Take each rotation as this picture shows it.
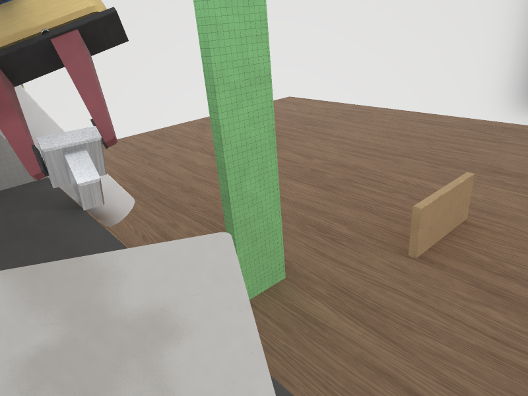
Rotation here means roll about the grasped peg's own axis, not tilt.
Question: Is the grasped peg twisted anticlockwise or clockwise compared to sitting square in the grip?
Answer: clockwise

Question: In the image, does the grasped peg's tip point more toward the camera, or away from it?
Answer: toward
